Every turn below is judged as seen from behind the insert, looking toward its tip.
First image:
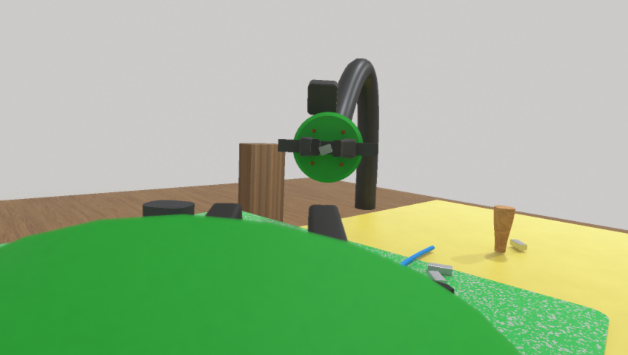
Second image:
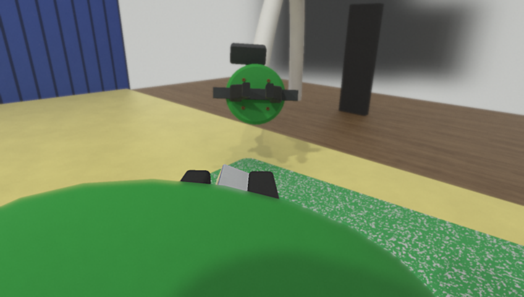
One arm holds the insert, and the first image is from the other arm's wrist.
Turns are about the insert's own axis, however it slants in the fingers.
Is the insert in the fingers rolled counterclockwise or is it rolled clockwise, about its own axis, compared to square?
Clockwise
